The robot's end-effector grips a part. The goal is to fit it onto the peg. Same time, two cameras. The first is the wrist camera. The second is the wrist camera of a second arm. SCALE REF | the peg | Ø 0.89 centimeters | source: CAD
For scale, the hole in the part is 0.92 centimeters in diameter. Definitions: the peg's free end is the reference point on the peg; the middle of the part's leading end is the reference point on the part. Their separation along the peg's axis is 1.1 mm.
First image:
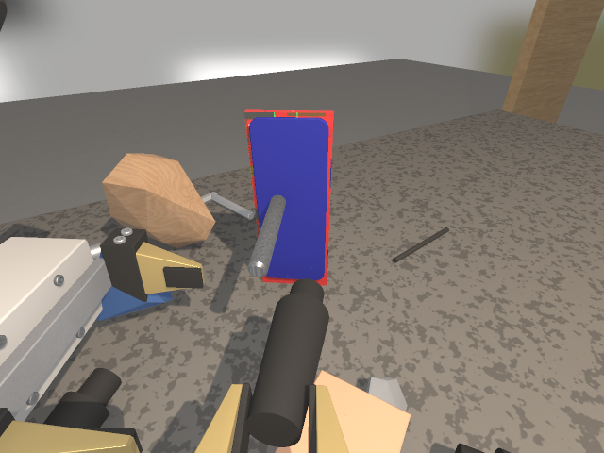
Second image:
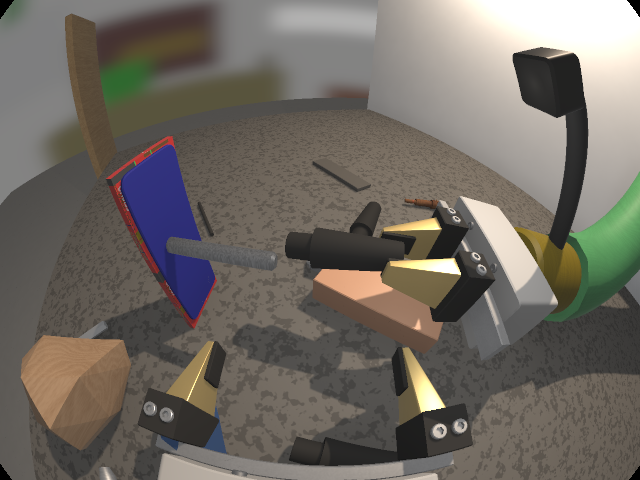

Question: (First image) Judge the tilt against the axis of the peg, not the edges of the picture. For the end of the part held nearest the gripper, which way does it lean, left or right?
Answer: left
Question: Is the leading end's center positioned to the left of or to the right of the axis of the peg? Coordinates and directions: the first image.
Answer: right
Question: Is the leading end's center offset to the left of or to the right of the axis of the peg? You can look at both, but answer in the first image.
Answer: right
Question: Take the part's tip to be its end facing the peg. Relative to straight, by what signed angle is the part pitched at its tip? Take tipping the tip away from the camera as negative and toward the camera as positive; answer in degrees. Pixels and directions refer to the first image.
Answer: -5°
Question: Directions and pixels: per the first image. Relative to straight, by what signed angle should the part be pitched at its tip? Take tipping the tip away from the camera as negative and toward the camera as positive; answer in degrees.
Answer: +5°
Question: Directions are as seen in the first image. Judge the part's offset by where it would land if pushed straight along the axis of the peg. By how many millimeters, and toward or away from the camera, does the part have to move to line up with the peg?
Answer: 5.0 mm toward the camera.
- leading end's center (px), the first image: (307, 291)
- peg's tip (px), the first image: (257, 271)
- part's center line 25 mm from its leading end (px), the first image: (296, 334)
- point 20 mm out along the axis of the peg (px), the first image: (246, 307)
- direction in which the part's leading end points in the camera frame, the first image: [0.17, -0.47, 0.87]
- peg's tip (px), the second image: (275, 261)
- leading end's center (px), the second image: (289, 244)
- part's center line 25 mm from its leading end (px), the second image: (334, 249)
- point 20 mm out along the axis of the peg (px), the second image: (318, 267)
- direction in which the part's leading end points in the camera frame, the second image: [-0.98, -0.10, 0.19]
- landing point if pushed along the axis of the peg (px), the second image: (287, 244)
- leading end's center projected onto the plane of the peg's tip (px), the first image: (307, 290)
